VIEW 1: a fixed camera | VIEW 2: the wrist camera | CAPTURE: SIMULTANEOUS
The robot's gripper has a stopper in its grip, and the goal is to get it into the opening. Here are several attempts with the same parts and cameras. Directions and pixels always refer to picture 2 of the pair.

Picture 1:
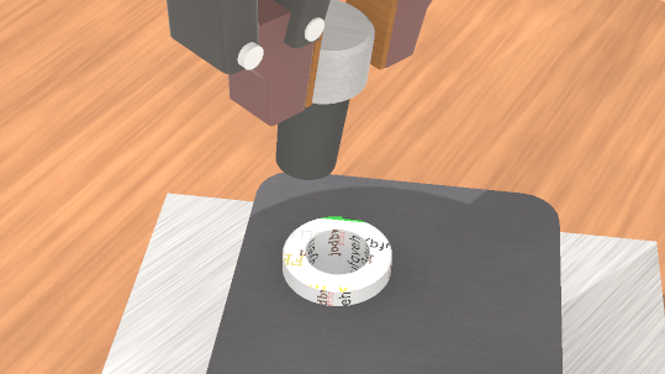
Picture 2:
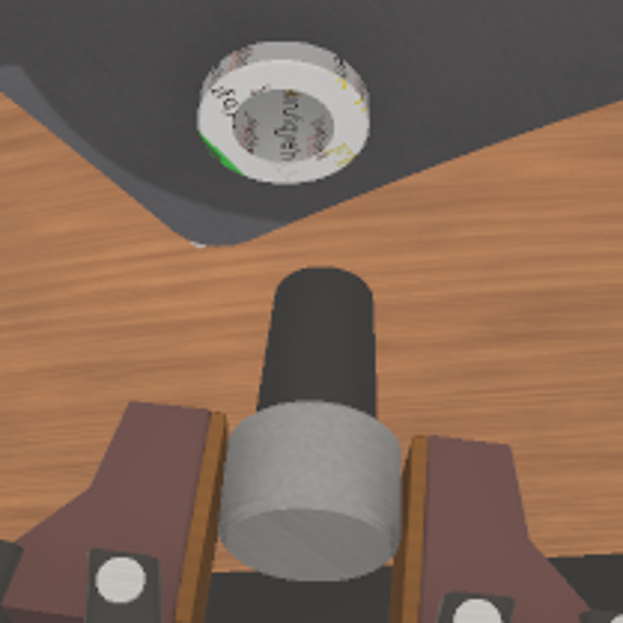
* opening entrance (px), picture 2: [283, 127]
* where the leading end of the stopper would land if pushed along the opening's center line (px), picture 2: [326, 150]
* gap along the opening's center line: 27.6 mm

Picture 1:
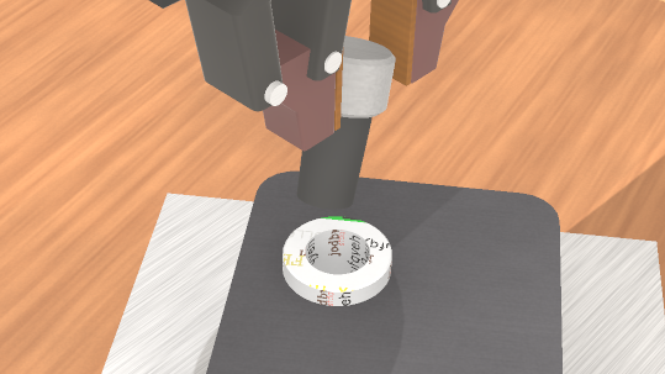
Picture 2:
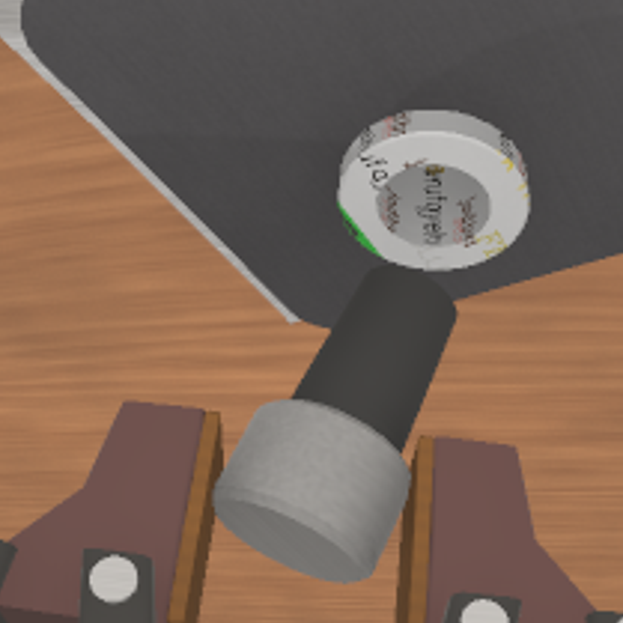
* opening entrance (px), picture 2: [433, 207]
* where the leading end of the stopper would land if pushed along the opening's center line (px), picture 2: [412, 238]
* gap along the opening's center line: 10.9 mm

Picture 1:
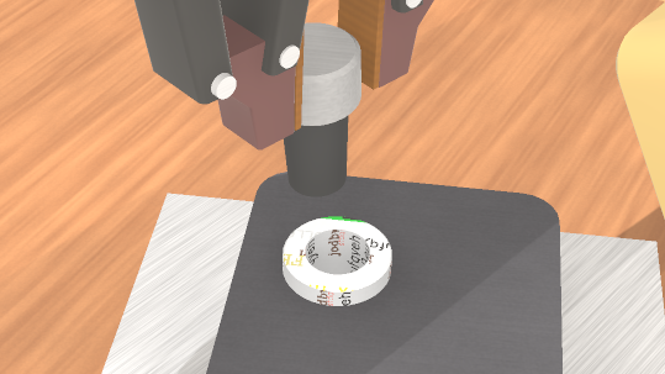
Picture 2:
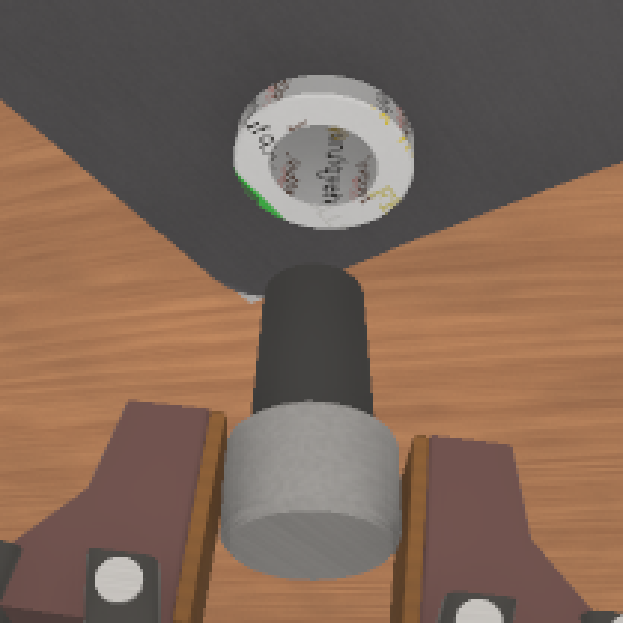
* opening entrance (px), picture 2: [323, 166]
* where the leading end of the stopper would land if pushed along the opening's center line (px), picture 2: [324, 202]
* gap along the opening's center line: 17.8 mm
